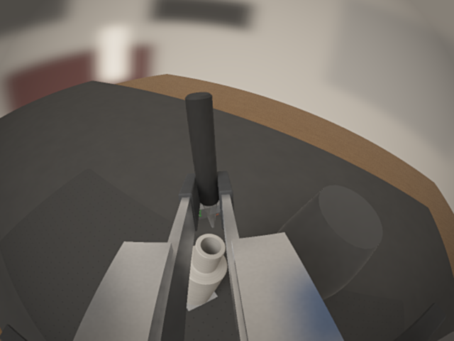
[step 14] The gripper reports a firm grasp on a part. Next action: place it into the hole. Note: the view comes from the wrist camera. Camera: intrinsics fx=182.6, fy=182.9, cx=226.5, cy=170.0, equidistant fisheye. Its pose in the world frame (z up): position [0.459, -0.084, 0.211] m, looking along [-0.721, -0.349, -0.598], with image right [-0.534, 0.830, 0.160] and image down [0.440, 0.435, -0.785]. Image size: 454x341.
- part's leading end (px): (213, 226)
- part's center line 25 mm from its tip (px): (209, 199)
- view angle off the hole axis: 33°
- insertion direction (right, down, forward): [-0.24, 0.80, 0.54]
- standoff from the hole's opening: 11 mm
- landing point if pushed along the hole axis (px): (210, 236)
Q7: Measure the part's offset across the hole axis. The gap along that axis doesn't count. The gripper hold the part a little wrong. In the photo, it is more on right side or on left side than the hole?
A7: Left side
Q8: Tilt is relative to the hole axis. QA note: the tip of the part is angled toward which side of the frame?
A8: Right
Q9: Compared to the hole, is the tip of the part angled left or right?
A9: Right.
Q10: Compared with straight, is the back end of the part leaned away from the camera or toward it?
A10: Toward the camera
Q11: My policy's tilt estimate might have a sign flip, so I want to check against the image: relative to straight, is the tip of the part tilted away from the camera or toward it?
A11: The tip is tilted away from the camera.
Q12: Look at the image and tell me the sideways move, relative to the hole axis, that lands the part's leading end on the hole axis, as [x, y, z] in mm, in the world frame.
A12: [5.9, 4.9, 0.3]
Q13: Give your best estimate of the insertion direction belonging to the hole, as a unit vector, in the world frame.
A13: [0.09, -0.04, -1.00]
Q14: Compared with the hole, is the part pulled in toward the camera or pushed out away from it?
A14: Pushed out
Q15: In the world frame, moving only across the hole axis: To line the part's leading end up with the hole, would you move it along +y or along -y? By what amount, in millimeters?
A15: 5 mm +y
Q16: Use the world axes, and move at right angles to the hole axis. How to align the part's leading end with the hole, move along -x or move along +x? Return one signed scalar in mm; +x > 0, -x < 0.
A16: 6
